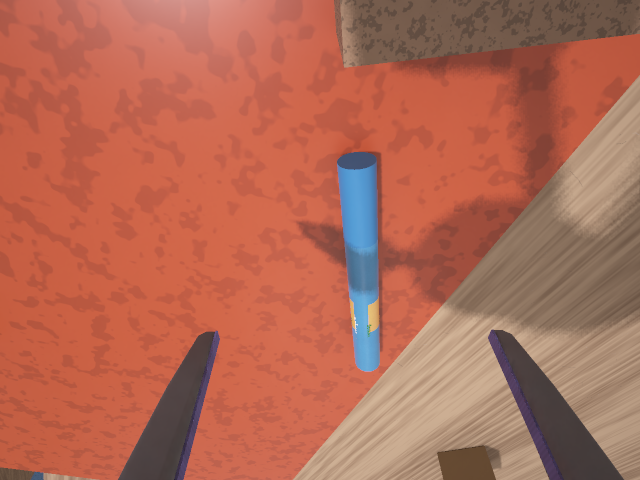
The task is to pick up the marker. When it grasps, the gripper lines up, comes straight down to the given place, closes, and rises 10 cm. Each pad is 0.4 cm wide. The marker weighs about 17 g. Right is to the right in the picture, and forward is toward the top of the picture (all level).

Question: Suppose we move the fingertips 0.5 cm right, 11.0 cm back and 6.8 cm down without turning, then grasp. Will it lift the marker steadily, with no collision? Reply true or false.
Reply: true

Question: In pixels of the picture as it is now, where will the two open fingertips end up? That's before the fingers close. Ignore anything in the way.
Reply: (279, 356) and (408, 355)

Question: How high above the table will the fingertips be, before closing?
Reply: 0.8 cm

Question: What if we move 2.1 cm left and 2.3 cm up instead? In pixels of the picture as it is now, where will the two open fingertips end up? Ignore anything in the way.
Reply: (114, 409) and (438, 408)

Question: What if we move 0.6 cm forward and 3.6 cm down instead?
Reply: (237, 244) and (457, 243)

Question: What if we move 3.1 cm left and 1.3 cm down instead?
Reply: (134, 303) and (382, 302)
